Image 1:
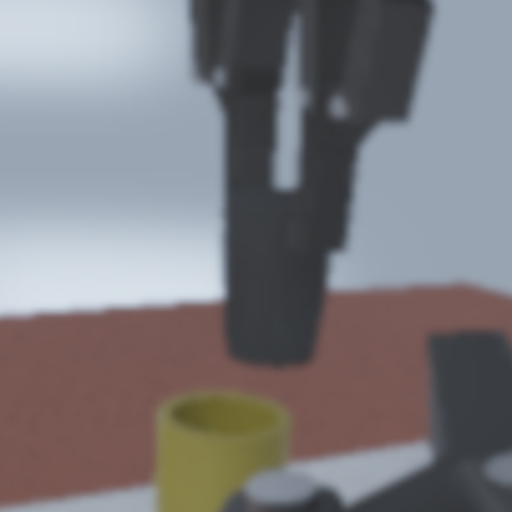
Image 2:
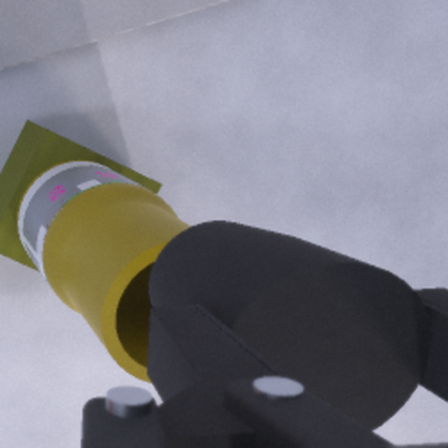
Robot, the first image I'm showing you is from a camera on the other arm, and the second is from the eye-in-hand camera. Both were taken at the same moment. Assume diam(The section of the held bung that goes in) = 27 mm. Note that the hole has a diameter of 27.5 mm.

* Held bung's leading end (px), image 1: (270, 354)
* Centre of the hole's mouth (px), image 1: (224, 415)
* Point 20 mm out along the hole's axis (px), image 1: (229, 339)
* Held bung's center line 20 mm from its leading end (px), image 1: (275, 277)
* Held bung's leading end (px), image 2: (209, 279)
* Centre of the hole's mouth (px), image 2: (180, 314)
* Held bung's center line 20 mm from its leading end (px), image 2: (257, 314)
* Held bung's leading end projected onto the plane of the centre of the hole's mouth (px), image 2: (181, 259)
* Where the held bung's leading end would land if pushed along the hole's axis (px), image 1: (266, 408)

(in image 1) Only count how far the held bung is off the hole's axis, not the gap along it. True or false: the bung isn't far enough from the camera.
False

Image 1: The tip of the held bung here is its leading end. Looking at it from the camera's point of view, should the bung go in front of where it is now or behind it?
front

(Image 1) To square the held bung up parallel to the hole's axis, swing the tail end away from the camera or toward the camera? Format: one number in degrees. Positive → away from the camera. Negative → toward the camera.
0
